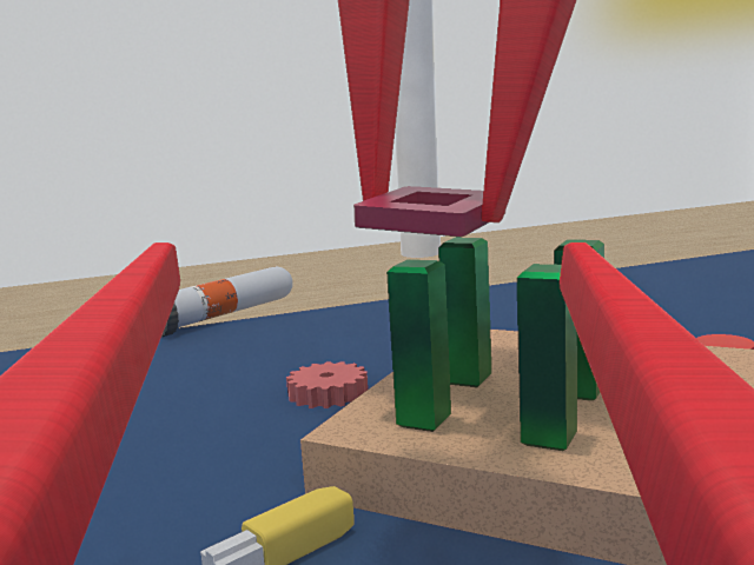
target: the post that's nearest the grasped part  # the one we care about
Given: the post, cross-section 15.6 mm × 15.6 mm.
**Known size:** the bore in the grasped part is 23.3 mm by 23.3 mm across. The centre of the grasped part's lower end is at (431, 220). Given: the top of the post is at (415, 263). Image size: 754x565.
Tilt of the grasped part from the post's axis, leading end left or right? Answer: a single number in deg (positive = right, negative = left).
-2
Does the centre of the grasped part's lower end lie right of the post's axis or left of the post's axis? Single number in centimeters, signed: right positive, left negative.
0.7
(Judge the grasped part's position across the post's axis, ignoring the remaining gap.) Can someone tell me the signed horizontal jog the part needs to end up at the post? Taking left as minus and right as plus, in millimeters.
-7 mm
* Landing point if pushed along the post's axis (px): (433, 254)
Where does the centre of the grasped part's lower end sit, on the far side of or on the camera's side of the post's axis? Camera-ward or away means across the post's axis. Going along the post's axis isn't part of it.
Far side
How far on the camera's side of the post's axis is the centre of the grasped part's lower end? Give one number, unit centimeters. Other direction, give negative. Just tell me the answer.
-1.5
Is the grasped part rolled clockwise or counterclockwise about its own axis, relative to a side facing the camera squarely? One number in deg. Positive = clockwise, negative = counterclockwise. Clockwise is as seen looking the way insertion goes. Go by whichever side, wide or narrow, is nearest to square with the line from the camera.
25
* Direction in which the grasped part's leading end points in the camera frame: [0.03, 0.96, 0.28]
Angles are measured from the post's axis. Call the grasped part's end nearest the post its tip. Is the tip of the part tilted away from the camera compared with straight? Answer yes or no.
yes
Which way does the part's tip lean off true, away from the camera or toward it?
Away
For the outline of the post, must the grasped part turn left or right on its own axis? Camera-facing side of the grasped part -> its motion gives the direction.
Right
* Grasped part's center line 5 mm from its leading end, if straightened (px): (431, 206)
